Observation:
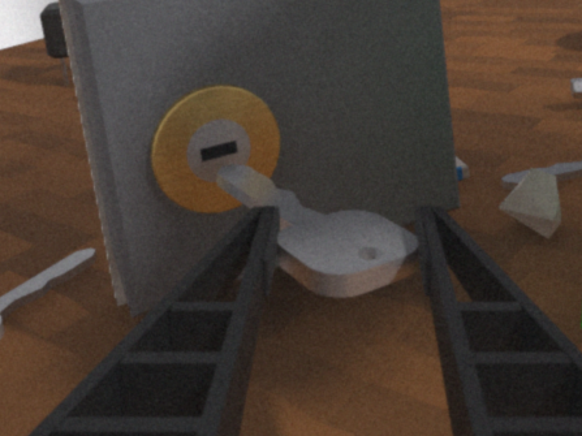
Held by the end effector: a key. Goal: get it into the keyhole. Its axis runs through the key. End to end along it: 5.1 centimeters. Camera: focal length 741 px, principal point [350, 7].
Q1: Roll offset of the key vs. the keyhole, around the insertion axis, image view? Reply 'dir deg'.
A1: cw 7
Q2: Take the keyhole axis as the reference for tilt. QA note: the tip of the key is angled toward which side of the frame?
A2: Left
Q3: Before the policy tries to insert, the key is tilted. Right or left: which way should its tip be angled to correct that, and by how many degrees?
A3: Right, 11 degrees
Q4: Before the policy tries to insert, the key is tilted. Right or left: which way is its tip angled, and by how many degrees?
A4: Left, 11 degrees
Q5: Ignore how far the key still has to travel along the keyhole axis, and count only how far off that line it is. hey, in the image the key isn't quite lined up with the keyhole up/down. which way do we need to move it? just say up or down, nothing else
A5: up
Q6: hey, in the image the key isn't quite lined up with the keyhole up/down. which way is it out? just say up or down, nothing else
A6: down
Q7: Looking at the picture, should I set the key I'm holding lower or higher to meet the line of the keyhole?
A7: higher
